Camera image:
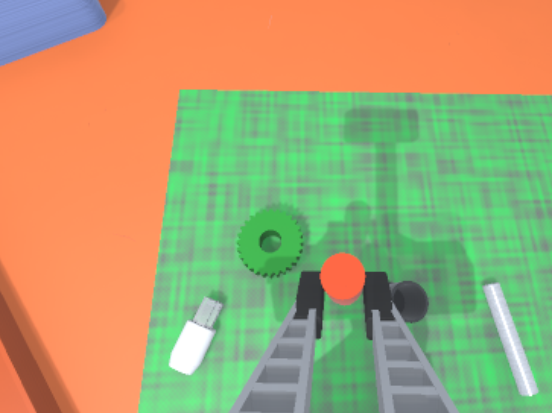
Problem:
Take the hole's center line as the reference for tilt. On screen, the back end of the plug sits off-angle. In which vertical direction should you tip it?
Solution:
Down
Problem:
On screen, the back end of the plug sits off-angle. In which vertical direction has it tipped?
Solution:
Up
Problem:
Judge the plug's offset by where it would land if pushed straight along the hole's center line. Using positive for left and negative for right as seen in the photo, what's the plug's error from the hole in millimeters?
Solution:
+34 mm
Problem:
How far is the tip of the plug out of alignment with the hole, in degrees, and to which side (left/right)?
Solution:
9 degrees, right
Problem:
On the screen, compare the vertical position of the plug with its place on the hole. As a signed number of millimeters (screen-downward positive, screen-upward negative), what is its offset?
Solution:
-4 mm
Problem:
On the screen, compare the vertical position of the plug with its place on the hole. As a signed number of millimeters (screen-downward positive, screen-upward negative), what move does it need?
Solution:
+4 mm
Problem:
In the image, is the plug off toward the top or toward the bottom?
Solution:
Top
